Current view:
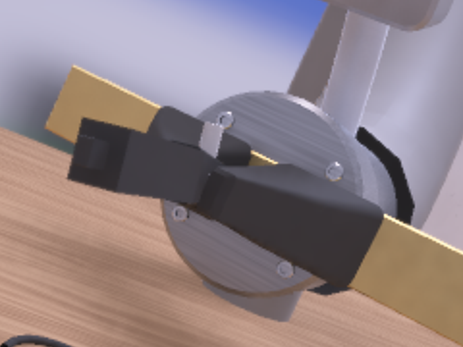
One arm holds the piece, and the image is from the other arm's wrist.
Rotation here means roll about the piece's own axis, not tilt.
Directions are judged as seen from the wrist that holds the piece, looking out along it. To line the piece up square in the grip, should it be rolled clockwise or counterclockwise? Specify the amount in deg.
counterclockwise, 12°
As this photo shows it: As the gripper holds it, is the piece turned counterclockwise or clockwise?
counterclockwise
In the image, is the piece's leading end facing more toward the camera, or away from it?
toward
